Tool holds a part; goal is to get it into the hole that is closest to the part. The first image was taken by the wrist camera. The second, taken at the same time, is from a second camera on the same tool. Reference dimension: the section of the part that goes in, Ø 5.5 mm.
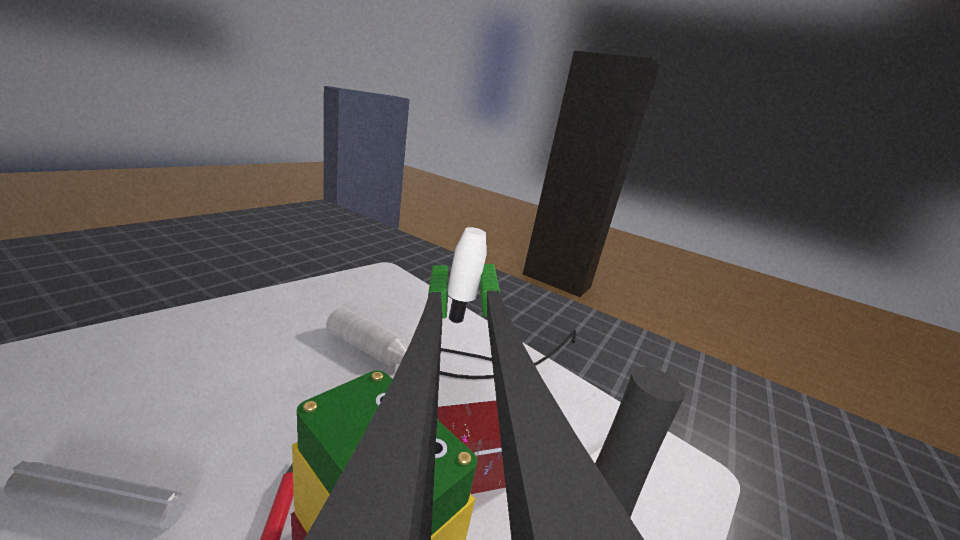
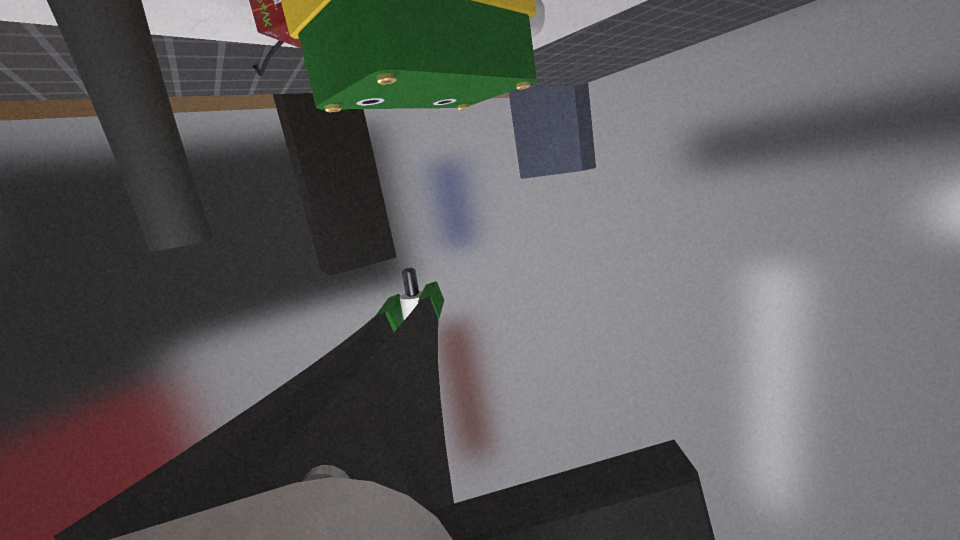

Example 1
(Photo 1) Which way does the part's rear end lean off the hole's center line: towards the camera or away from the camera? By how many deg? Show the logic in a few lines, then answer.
Tip at (455, 320)
30 mm back along its center line: (472, 243)
If it were straight, that would be at (468, 243)
The difference has a component of 0.2 px away from the camera
At about 1.02 px/mm, that's 0.2 / 1.02 = 0.2 mm
Its rear end leans asin(0.2 / 30) = 0° that way
Answer: 0°

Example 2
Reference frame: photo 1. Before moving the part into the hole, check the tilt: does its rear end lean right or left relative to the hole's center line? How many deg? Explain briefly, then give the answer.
Tip at (455, 320)
30 mm back along its center line: (472, 243)
If it were straight, that would be at (468, 243)
The difference has a component of 4.6 px right
At about 3.03 px/mm, that's 4.6 / 3.03 = 1.5 mm
Its rear end leans asin(1.5 / 30) = 3° that way, so its tip points left
Answer: Right, 3°
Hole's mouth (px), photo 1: (435, 447)
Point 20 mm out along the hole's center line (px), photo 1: (441, 411)
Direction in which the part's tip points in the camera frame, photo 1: [-0.21, 0.90, 0.39]
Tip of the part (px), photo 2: (408, 268)
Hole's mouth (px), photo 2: (370, 101)
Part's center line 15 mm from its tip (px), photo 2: (414, 304)
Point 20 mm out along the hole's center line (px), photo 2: (383, 159)
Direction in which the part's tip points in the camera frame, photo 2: [-0.11, -0.96, -0.24]
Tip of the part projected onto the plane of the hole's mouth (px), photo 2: (371, 102)
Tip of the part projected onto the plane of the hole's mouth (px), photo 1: (435, 446)
